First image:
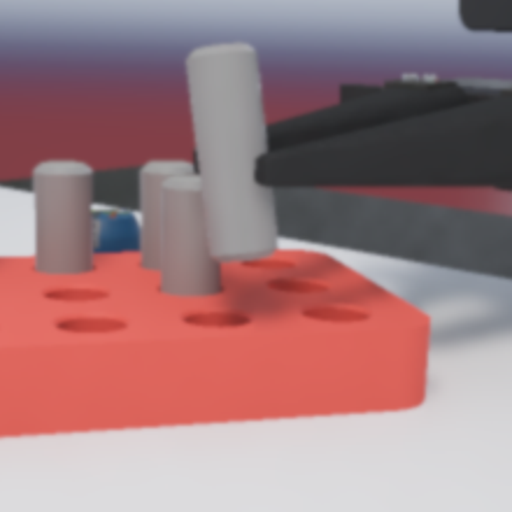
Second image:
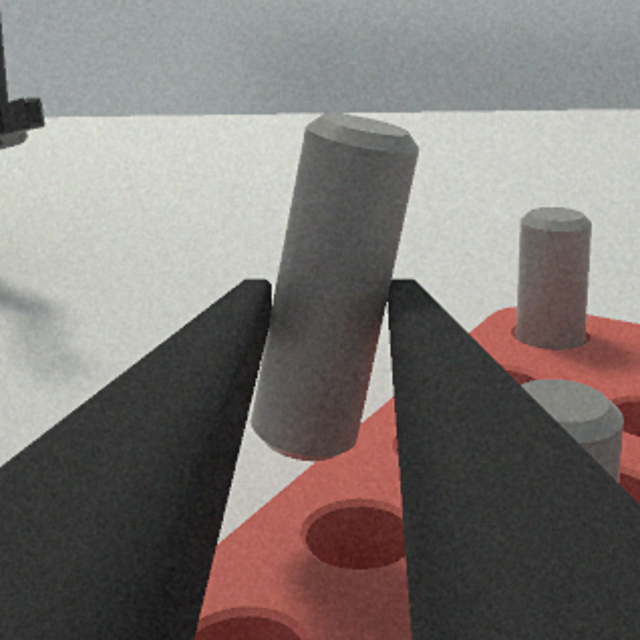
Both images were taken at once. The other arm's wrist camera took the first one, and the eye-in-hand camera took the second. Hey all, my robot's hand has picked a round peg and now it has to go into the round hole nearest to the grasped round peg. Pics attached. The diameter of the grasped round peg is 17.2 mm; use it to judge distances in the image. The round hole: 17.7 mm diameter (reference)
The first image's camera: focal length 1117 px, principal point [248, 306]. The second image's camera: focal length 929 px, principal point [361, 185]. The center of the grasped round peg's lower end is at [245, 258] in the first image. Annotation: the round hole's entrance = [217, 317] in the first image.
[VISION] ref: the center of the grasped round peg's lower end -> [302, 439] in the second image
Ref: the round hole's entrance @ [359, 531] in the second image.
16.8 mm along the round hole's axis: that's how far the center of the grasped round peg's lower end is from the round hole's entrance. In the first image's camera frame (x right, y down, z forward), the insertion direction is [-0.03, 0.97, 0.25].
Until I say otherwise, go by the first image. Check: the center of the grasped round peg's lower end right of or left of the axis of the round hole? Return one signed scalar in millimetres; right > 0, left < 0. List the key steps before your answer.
Tip at [245, 258], round hole at [217, 317]
Gap along the axis ≈ 16.8 mm
Pushed straight in, it lands at [243, 324]
Its miss has a component of 26.3 px right
Scale that way ≈ 3.94 px/mm
Offset = 26.3 / 3.94 = 6.7 mm
Answer: 6.7

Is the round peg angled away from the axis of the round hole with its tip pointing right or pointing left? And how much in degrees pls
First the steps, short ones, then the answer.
Tip at [245, 258]
50 mm back along its center line: [221, 54]
If it were straight, that would be at [251, 51]
The difference has a component of 29.9 px left
At about 4.18 px/mm, that's 29.9 / 4.18 = 7.2 mm
Its top leans asin(7.2 / 50) = 8° that way, so its tip points right
Answer: 8° right

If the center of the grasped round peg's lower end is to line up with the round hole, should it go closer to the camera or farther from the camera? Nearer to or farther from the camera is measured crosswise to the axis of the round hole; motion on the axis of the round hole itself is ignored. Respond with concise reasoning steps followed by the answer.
The first image: tip at [245, 258], round hole at [217, 317]
The second image: tip at [302, 439], round hole at [359, 531]
Let g be the gap along the axis, d the offset away from the first image's camera, and s the offset to the right in the first image
s ≈ 6.7 mm
In the first image it looks 14.6 mm out along the axis: 0.97 g + 0.26 d = 14.6
In the second image it looks -9.2 mm across the axis (right is positive): 0.71 d - 0.7 s = -9.2
Solving: g = 16.8 mm, d = -6.4 mm
Answer: farther

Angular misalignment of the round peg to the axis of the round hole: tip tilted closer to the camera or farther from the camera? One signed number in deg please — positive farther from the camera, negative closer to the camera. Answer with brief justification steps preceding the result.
If it were straight, the round peg would be seen about 78° from end-on
It's seen about 86° from end-on
Its top leans 86 - 78 = 8° farther from the camera, so its tip points closer to the camera
Answer: -8
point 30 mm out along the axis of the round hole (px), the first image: [219, 201]
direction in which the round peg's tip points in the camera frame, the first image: [0.12, 0.99, 0.12]
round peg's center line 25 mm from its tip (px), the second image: [331, 292]
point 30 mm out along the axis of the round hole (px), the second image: [359, 361]
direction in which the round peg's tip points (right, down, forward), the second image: [-0.19, 0.96, 0.22]
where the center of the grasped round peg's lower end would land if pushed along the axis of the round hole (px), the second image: [303, 533]

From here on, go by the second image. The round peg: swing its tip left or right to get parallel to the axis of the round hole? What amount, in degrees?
11° right

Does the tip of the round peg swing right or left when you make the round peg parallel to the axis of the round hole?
right
